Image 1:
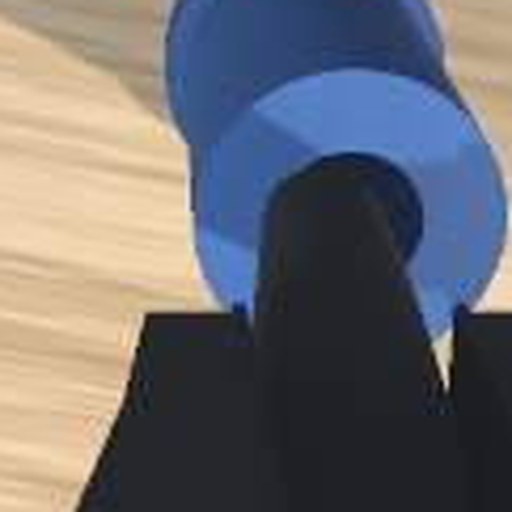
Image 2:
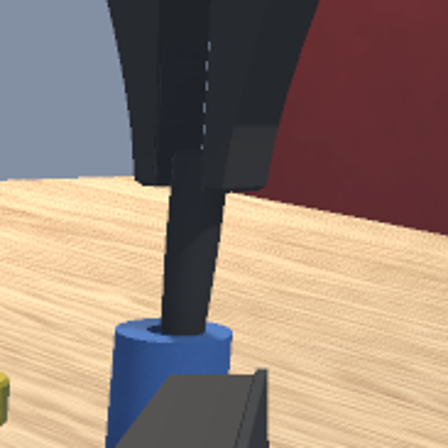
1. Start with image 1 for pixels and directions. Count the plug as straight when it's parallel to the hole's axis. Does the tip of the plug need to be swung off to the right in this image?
No.
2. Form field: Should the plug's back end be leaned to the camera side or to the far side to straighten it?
The back end should be leaned 2° to the far side.
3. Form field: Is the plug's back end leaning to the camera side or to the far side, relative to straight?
The back end leans 2° to the camera side.
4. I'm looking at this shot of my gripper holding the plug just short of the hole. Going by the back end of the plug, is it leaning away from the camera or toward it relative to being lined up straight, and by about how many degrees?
Toward the camera, 2°
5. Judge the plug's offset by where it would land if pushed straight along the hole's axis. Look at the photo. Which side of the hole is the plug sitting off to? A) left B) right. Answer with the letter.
A
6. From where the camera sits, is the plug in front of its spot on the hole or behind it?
in front
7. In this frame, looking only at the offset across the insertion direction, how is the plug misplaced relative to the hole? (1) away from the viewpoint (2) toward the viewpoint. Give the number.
2
